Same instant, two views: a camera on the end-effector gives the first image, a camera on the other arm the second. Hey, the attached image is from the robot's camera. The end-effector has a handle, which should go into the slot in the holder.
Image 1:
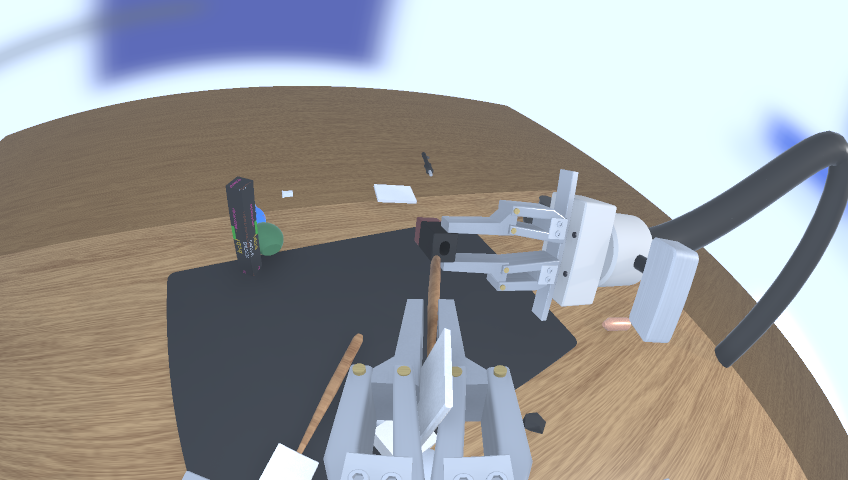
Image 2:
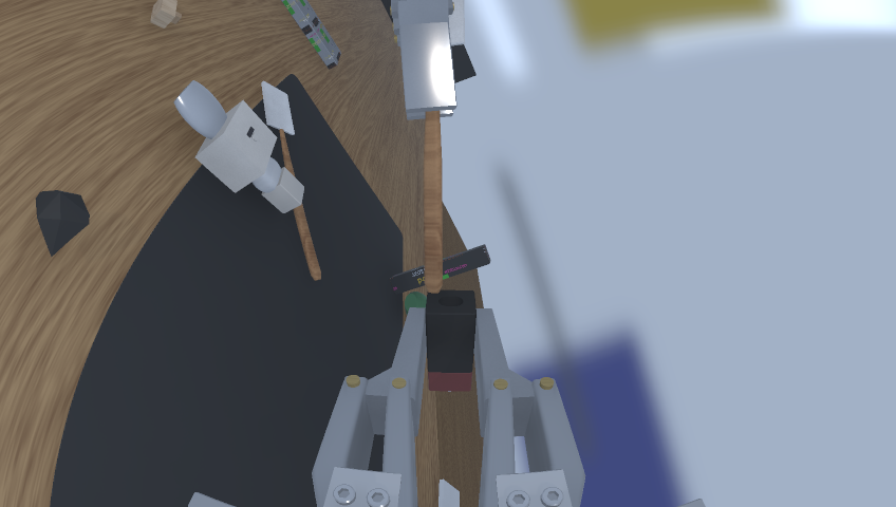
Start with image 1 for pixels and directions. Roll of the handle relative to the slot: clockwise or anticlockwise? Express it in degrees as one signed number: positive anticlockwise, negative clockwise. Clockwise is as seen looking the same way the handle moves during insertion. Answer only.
-18
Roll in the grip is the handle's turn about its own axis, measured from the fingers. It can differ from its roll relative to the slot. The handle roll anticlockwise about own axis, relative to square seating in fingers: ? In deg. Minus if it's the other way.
-24
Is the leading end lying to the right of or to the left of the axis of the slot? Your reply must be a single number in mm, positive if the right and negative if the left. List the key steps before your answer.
Leading end at (435, 259), slot at (444, 248)
Gap along the axis ≈ 0.7 mm
Pushed straight in, it lands at (435, 258)
Its miss has a component of 9.2 px to the left
Scale that way ≈ 1.34 px/mm
Offset = 9.2 / 1.34 = 6.9 mm
So: -6.9
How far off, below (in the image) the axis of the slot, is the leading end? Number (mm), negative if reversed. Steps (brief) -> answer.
Leading end at (435, 259), slot at (444, 248)
Gap along the axis ≈ 0.7 mm
Pushed straight in, it lands at (435, 258)
Its miss has a component of 9.5 px toward the bottom of the picture
Scale that way ≈ 1.32 px/mm
Offset = 9.5 / 1.32 = 7.2 mm
So: 7.2
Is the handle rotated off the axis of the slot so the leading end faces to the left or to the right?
Right
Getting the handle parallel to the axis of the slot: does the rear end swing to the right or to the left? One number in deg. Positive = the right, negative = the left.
18
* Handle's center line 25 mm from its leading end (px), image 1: (435, 272)
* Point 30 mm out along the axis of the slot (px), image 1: (459, 263)
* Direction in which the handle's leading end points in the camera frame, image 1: [0.05, -0.28, 0.96]
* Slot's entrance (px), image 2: (450, 301)
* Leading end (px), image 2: (433, 292)
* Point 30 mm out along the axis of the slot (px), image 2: (451, 238)
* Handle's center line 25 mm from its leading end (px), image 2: (433, 237)
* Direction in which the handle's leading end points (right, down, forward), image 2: [0.00, 0.99, 0.16]
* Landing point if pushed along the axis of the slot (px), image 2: (433, 293)
